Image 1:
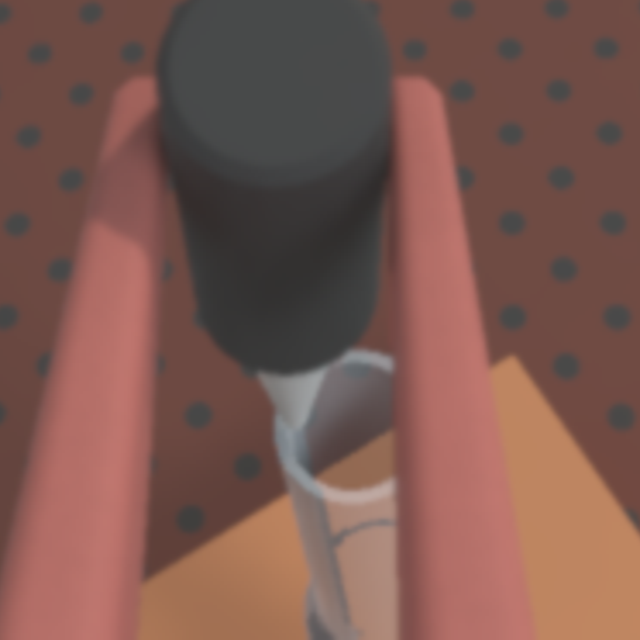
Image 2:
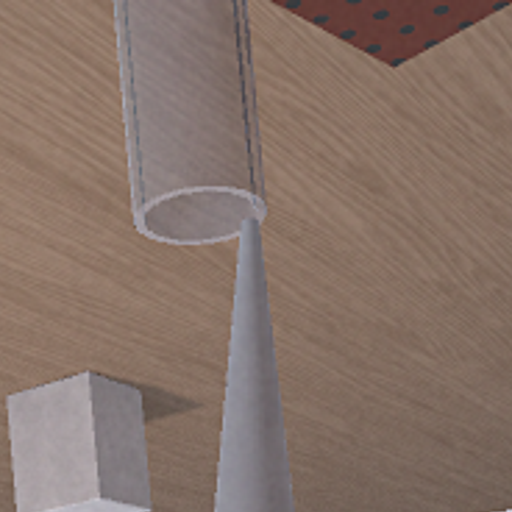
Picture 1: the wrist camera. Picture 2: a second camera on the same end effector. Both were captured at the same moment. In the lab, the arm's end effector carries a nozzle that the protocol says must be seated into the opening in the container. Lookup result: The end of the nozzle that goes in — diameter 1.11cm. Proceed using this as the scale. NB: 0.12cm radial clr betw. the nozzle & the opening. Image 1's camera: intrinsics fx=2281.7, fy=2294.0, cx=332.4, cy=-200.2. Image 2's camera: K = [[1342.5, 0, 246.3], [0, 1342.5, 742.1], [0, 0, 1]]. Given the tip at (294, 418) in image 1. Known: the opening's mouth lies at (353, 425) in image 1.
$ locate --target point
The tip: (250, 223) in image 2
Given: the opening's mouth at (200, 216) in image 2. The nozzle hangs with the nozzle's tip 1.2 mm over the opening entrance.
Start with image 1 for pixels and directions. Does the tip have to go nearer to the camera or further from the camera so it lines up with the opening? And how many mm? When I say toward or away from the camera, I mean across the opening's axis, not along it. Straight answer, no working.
1.5 mm nearer
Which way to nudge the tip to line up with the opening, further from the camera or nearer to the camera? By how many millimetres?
1.5 mm nearer
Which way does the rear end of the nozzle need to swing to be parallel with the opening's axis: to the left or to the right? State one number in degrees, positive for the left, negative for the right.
2.6
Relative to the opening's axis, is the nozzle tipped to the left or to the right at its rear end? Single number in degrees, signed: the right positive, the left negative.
2.6
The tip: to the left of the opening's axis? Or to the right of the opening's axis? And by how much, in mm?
5.7 mm left
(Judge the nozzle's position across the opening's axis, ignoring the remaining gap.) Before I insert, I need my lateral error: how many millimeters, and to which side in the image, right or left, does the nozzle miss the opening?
5.7 mm, left
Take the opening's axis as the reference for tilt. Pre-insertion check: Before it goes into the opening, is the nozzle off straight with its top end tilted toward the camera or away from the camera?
Its top end is tilted 9.9° toward the camera.
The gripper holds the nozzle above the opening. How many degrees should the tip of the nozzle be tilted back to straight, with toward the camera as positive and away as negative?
+9.9°
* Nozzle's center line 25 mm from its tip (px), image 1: (290, 354)
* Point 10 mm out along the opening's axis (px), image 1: (346, 385)
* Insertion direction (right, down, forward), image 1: [0.08, 0.61, 0.79]
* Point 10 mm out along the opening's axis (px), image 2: (208, 298)
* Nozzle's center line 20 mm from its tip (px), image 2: (252, 377)
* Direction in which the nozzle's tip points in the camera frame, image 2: [-0.01, -0.98, 0.20]
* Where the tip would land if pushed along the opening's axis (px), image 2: (249, 213)
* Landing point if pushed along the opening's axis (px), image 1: (296, 423)
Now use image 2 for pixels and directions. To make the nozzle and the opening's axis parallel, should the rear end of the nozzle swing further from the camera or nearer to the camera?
Further
